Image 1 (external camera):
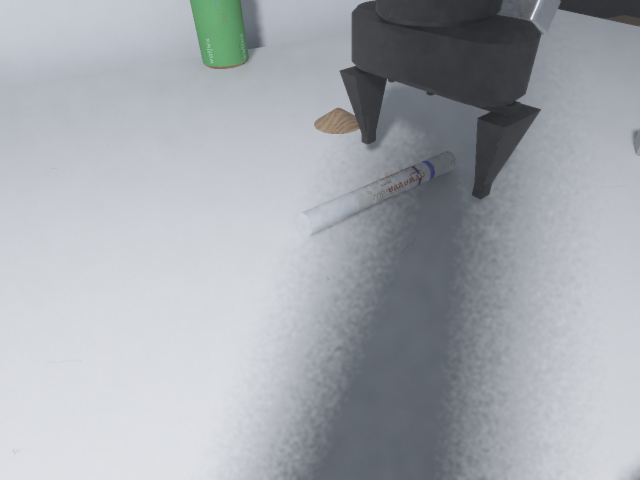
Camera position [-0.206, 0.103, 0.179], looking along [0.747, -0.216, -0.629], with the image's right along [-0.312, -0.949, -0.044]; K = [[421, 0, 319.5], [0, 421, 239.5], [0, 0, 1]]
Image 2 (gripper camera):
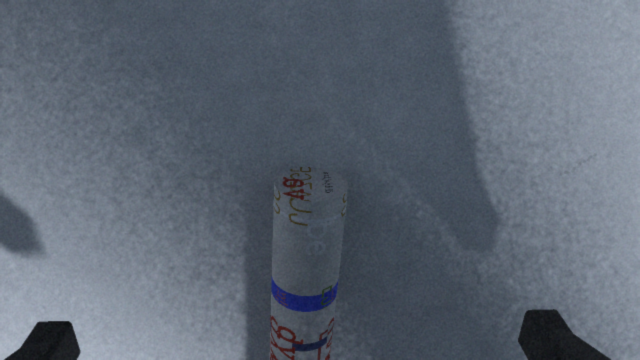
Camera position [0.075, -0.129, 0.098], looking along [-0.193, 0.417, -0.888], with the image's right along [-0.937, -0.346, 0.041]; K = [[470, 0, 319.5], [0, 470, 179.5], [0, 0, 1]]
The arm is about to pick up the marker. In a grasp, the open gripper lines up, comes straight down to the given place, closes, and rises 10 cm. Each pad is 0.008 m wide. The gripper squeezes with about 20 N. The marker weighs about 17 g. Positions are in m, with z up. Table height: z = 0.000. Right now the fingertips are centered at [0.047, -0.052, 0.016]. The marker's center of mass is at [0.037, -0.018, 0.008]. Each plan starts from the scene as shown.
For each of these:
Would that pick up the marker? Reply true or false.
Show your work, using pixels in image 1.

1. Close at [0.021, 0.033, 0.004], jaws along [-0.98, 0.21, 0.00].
Open fingertips: [317, 182] and [335, 271]
Their height above the table: 0.004 m
Way in: clear.
The fingers overlap it by 0.013 m from their tips.
Width at the pads: 0.023 m
Once gripped, the pads press on it head-on.
Weight: about 17 g
Center of mass: [383, 189], 0.054 m horizontally from the middle of where it's gripped
The pads can hold that.
Answer: true

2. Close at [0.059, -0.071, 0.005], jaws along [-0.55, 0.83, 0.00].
Open fingertips: [398, 195] and [457, 142]
Their height above the table: 0.005 m
Way in: a finger hits the marker at [392, 183].
Answer: false

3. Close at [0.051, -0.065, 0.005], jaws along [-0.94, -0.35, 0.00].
Open fingertips: [382, 149] and [484, 197]
Their height above the table: 0.005 m
Way in: clear.
The fingers overlap it by 0.011 m from their tips.
Width at the pads: 0.016 m
Once gripped, the pads press on it head-on.
Weight: about 17 g
Center of mass: [383, 189], 0.049 m horizontally from the middle of where it's gripped
The pads can hold that.
Answer: true

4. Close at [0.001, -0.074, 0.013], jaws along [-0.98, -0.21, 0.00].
Open fingertips: [427, 163] and [541, 231]
Their height above the table: 0.013 m
Way in: a finger hits the marker at [431, 158].
Answer: false
